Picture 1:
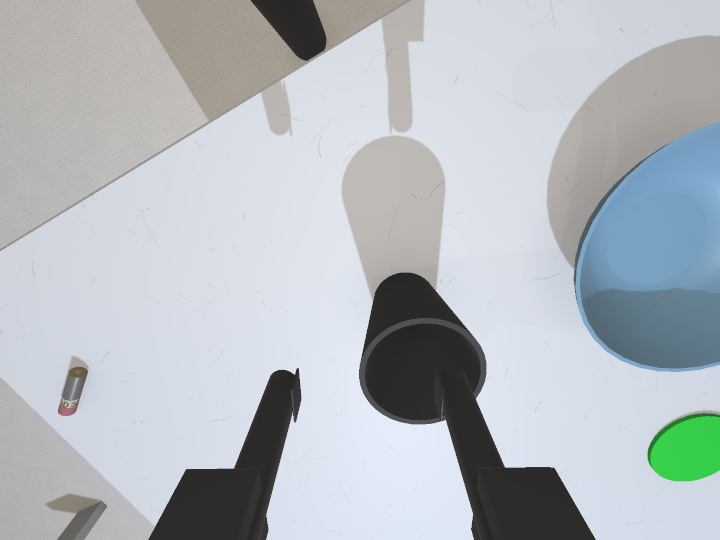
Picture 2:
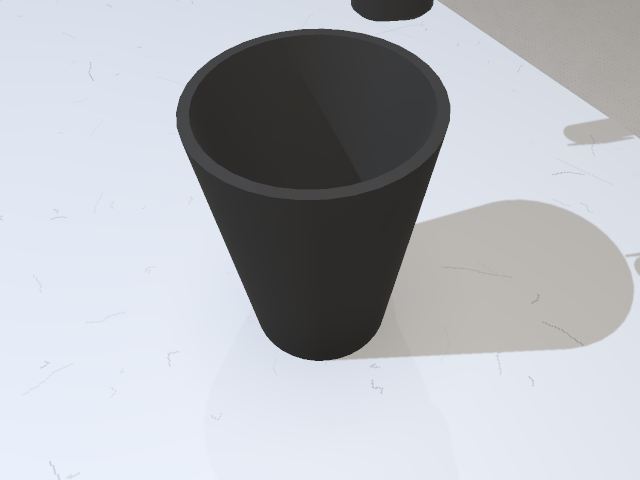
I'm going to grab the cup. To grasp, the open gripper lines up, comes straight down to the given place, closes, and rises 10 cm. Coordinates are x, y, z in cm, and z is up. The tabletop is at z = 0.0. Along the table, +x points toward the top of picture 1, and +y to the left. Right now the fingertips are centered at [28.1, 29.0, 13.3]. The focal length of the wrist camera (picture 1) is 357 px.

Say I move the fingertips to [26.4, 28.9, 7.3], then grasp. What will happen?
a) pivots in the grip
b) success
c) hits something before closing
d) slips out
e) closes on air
b

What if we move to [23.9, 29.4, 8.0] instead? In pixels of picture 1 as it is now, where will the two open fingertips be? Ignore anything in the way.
[310, 383] and [409, 382]

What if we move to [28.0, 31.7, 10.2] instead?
[263, 348] and [378, 347]
